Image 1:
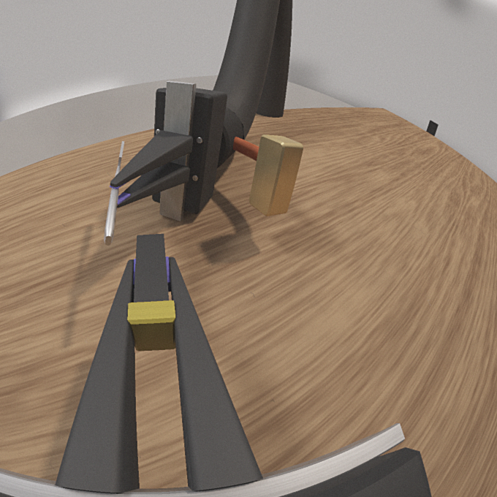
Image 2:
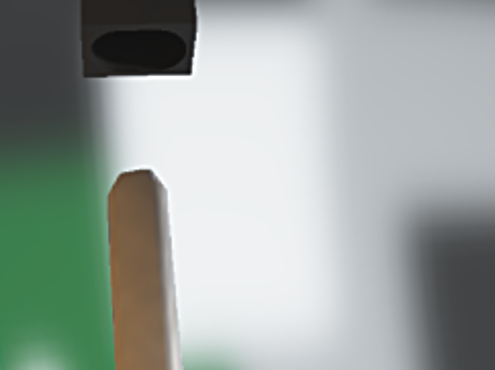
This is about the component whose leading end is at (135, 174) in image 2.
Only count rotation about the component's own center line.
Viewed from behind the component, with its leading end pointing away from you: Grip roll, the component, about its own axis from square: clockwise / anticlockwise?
Anticlockwise

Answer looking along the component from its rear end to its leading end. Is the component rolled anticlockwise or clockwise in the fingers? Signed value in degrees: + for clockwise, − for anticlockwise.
-10

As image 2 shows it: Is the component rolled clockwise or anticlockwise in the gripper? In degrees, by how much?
Anticlockwise, 10°
